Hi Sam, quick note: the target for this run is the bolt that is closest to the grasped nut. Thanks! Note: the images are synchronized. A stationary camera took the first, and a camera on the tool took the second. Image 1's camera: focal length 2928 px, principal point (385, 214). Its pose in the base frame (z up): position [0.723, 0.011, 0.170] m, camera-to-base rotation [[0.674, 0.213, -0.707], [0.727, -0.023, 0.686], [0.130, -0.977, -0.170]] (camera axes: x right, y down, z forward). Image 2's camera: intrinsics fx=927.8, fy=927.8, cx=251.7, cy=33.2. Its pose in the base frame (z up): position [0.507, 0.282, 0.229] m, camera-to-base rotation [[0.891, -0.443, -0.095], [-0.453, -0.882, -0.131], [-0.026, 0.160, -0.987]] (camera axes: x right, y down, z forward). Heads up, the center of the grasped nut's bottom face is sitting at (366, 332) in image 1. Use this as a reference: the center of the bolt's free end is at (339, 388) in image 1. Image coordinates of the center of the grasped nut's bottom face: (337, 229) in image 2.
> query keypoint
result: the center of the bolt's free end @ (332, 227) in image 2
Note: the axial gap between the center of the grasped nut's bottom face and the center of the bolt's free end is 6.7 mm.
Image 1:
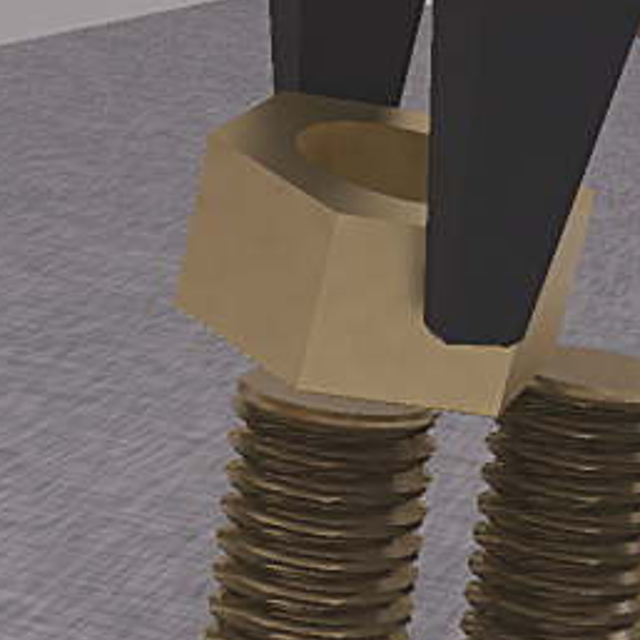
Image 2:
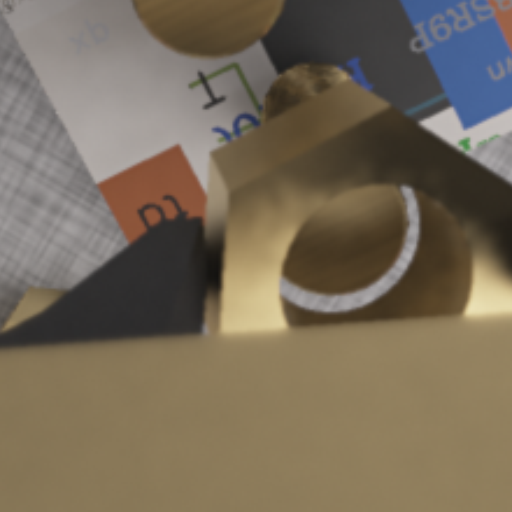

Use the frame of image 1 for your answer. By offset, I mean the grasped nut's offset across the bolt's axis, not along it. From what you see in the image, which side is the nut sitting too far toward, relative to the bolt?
The right

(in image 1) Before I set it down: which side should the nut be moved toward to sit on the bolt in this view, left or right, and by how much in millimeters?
Left, 2.2 millimeters

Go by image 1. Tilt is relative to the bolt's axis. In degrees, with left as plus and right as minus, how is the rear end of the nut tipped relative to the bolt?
-6°

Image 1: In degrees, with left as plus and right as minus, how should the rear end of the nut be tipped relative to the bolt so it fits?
+6°

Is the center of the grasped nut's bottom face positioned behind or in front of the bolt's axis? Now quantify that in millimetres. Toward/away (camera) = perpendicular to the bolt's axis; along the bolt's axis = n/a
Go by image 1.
Behind, 0.5 mm

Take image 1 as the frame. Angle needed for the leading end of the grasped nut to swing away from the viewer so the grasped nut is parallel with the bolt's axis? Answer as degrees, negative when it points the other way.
-9
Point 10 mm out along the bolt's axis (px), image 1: (350, 301)
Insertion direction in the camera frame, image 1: [-0.13, 0.98, 0.17]
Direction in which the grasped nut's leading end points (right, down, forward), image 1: [-0.22, 0.92, 0.33]
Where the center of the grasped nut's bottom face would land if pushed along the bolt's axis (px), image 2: (334, 213)
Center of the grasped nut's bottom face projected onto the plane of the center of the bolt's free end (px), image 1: (358, 390)

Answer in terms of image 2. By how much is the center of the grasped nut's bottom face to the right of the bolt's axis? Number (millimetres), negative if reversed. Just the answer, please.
+0.6

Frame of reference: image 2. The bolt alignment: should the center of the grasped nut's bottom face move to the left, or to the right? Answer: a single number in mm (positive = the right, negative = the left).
-0.6
